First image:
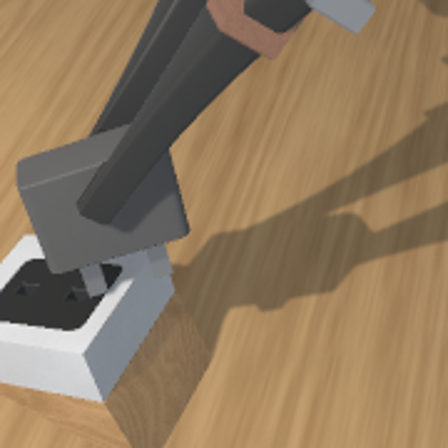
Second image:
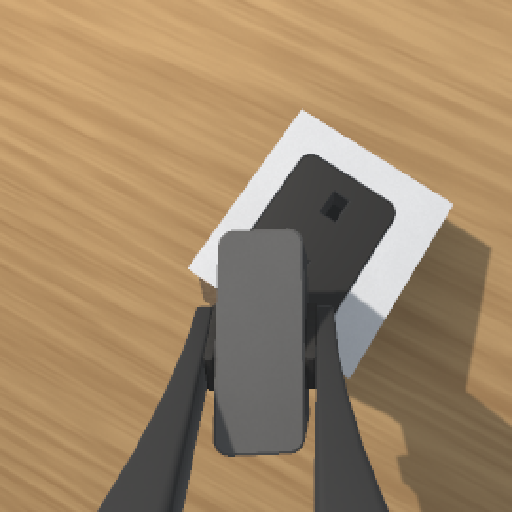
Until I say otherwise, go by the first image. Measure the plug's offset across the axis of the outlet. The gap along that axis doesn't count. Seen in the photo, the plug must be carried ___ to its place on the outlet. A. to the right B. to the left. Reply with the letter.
B

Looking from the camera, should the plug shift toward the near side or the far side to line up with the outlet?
Far side

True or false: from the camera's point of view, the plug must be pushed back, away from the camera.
True

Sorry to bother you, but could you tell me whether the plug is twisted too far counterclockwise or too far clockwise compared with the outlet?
Counterclockwise
